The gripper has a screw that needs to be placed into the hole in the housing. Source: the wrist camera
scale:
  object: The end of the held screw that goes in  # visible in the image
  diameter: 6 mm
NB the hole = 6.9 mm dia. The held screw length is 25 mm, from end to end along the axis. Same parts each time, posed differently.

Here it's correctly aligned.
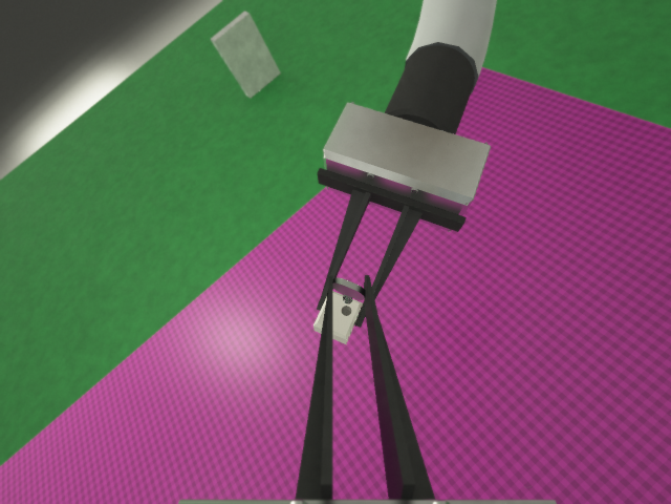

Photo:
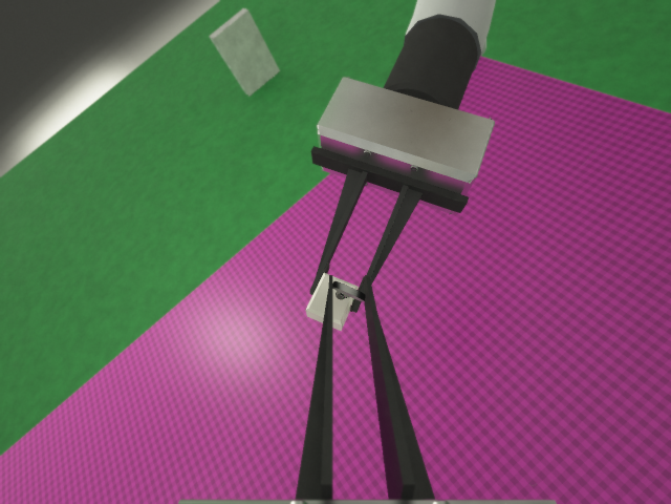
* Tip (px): (344, 293)
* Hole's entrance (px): (341, 294)
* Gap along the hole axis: 3.4 mm
